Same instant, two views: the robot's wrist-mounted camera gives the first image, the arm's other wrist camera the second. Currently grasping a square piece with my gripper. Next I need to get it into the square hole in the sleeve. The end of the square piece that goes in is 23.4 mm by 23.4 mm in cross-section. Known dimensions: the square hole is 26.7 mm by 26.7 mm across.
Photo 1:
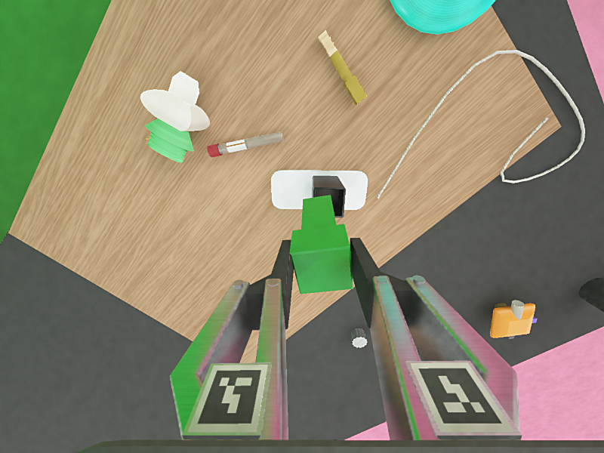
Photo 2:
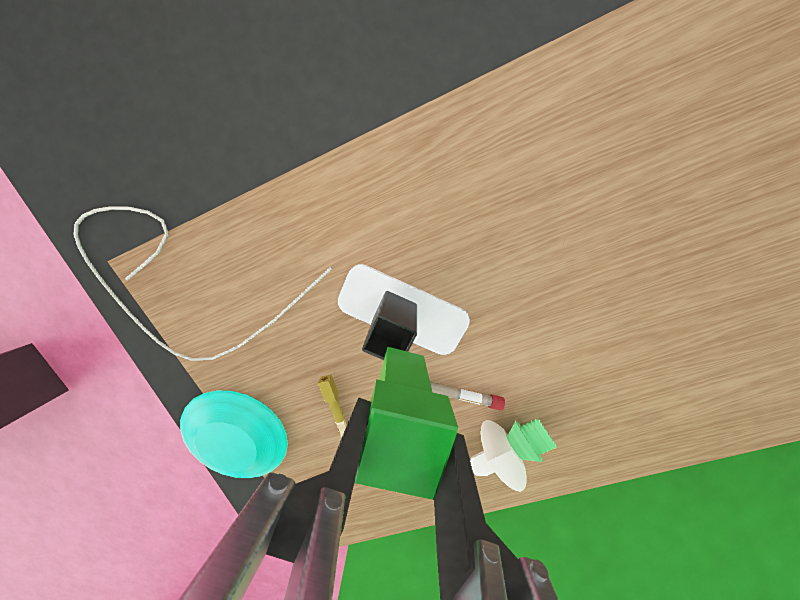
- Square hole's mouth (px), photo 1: (329, 203)
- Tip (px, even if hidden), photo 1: (318, 208)
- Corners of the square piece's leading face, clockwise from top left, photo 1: (304, 199), (329, 195), (331, 217), (308, 220)
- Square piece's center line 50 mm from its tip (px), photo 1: (320, 242)
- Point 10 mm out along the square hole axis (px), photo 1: (329, 206)
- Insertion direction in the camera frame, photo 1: [0.02, -0.40, 0.92]
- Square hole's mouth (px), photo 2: (389, 341)
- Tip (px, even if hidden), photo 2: (401, 367)
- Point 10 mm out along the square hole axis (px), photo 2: (387, 348)
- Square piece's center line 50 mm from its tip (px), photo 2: (402, 412)
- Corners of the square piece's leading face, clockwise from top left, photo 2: (389, 348), (421, 356), (412, 386), (380, 378)
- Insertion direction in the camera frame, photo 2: [0.05, -0.33, 0.94]
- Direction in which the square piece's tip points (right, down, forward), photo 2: [-0.01, -0.20, 0.98]
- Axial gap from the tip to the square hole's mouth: 22 mm
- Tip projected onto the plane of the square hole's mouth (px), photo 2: (402, 350)
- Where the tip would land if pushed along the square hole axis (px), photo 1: (317, 201)
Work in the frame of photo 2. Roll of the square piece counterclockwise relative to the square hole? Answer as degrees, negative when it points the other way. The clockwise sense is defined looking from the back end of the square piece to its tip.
10
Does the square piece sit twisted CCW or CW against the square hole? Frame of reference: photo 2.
It sits twisted 10° CCW.
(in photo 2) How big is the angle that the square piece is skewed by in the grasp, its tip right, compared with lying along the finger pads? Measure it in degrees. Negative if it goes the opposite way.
-1
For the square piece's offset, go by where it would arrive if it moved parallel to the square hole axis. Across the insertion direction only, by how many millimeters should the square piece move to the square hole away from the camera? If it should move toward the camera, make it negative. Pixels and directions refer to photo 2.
-5 mm
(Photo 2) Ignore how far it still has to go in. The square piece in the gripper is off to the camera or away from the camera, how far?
Away from the camera, 5 mm.
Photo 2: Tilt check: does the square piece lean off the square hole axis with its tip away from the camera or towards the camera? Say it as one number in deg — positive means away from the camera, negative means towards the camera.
8
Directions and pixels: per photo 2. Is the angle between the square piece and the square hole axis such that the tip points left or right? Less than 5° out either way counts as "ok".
ok
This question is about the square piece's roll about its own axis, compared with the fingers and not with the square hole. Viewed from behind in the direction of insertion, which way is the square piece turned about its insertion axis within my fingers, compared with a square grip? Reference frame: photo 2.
Anticlockwise
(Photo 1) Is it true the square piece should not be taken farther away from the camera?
No
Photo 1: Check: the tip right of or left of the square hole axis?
Left
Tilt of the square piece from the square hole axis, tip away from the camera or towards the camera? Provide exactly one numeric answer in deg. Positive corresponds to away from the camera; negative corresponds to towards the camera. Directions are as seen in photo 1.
-8
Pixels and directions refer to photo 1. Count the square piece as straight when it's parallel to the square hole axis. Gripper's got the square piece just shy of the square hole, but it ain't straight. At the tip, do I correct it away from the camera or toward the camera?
Away
